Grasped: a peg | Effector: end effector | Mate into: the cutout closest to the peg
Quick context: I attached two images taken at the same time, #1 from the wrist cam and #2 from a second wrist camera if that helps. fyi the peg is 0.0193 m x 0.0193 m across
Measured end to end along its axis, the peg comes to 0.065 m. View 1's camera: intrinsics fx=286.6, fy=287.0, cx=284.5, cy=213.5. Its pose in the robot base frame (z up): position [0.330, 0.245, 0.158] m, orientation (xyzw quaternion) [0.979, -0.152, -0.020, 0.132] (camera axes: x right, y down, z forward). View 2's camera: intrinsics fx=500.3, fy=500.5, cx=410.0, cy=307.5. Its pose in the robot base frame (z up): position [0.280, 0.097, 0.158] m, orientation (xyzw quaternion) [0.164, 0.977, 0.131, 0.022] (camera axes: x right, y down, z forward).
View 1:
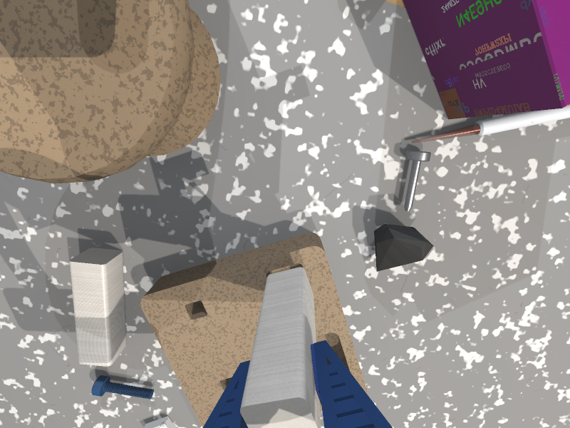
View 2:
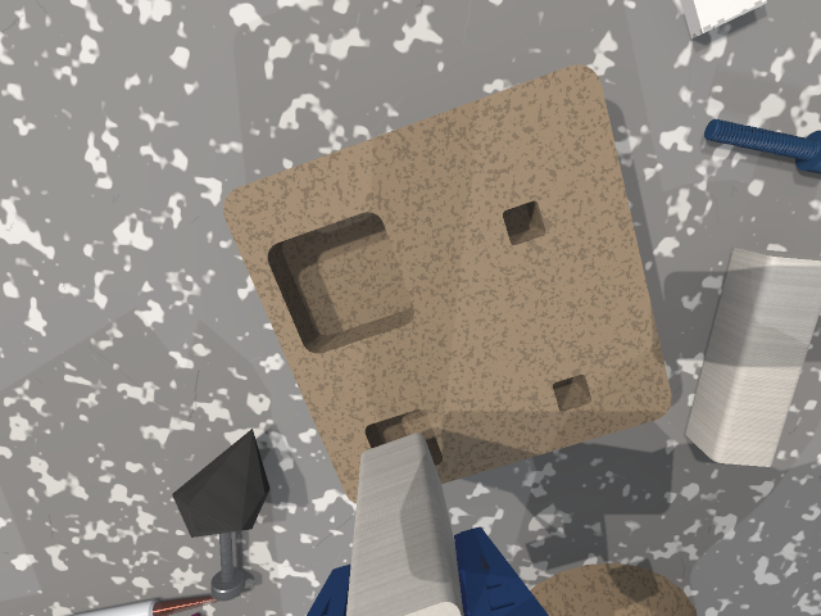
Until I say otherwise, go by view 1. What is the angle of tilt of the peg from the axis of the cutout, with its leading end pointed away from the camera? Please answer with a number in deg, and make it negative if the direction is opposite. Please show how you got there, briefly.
If it were straight, the peg would be seen about 30° from end-on
It's seen about 36° from end-on
Its rear end leans 36 - 30 = 6° away from the camera, so its leading end points towards the camera
=> -6
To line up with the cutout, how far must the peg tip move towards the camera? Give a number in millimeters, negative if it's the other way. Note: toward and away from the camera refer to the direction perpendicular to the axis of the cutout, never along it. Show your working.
View 1: leading end at (290, 286), cutout at (288, 283)
View 2: leading end at (401, 471), cutout at (404, 445)
Let g be the gap along the axis, d the offset away from view 1's camera, and s the offset to the right in view 1
s ≈ 0.8 mm
In view 1 it looks 1.5 mm out along the axis: 0.48 g + 0.87 d = 1.5
In view 2 it looks 7.4 mm out along the axis: 0.51 g - 0.86 d + 0.07 s = 7.4
Solving: g = 9.0 mm, d = -3.2 mm
=> -3.2
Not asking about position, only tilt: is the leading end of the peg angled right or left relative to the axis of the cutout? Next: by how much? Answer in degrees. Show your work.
Leading end at (290, 286)
50 mm back along its center line: (284, 376)
If it were straight, that would be at (293, 364)
The difference has a component of 9.3 px left
At about 3.04 px/mm, that's 9.3 / 3.04 = 3.1 mm
Its rear end leans asin(3.1 / 50) = 4° that way, so its leading end points right
=> 4° right
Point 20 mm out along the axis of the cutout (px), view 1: (289, 305)
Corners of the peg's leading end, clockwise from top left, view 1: (265, 275), (303, 265), (314, 298), (278, 306)
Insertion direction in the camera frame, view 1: [0.00, -0.26, 0.96]
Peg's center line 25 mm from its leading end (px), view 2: (405, 521)
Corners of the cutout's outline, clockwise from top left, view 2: (362, 426), (424, 407), (444, 462), (384, 481)
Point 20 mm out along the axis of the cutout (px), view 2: (403, 484)
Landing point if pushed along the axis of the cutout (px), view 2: (402, 454)
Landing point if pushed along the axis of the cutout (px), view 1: (290, 278)
